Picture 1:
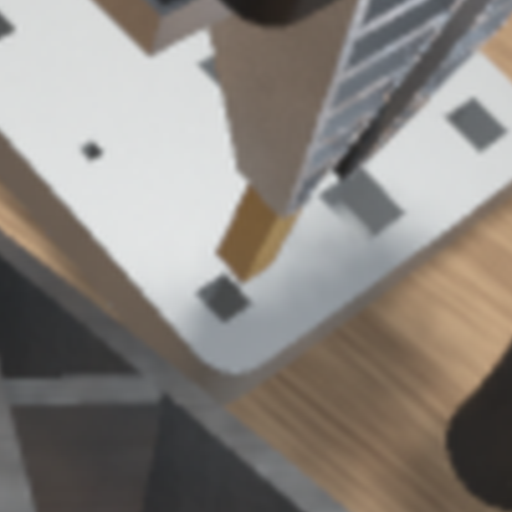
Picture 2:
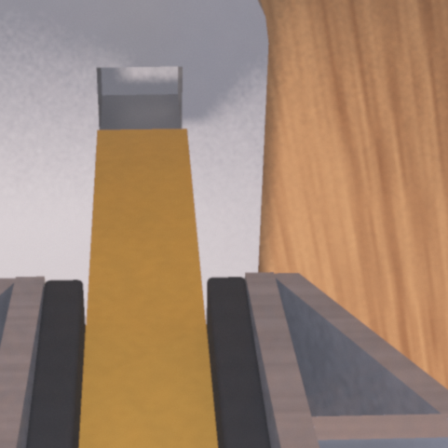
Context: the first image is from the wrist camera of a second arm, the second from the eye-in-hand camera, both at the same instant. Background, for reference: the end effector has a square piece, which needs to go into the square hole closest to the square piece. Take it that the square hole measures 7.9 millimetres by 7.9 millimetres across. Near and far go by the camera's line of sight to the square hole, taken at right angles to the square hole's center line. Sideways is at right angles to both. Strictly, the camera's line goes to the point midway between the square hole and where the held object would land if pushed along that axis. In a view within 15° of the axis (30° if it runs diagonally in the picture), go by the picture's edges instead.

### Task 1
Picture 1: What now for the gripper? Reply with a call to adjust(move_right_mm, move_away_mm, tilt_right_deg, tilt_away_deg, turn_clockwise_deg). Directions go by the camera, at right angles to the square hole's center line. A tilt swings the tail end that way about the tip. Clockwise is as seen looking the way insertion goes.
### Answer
adjust(-0.1, 0.2, 0, 0, 0)
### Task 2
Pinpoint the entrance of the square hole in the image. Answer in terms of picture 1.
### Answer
(223, 297)
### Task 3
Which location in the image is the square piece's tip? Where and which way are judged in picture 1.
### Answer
(242, 260)
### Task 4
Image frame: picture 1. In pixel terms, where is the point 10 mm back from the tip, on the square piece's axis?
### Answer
(259, 228)
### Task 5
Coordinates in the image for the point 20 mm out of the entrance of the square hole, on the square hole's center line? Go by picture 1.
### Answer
(254, 237)
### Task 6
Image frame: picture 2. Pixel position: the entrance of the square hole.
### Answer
(140, 107)
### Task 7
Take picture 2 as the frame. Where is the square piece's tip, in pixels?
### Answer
(142, 168)
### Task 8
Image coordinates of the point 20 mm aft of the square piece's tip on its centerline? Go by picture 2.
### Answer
(145, 294)
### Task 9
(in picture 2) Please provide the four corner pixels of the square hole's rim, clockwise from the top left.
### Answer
(96, 67), (182, 66), (182, 145), (99, 146)
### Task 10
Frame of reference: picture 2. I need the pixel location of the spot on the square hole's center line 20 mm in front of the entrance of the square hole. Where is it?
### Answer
(142, 208)
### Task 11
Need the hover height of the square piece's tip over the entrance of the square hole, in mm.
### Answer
13.0
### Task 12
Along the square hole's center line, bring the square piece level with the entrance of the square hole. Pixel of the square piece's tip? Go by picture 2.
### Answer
(141, 106)
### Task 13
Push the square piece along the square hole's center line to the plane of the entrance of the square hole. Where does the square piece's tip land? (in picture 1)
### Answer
(223, 298)
